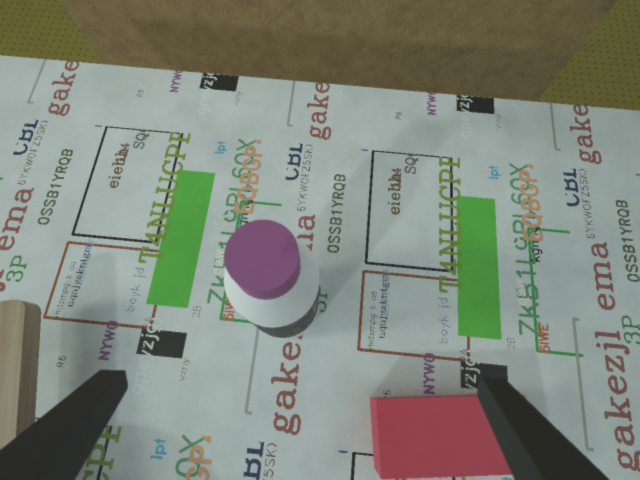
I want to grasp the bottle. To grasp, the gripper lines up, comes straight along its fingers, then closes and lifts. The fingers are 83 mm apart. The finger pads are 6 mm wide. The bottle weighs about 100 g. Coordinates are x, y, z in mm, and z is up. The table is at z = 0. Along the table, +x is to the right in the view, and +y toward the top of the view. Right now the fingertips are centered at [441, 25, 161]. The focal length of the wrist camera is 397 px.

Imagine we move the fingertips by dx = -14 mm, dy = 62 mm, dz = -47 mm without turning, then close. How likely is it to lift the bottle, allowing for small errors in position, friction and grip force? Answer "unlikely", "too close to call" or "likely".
unlikely
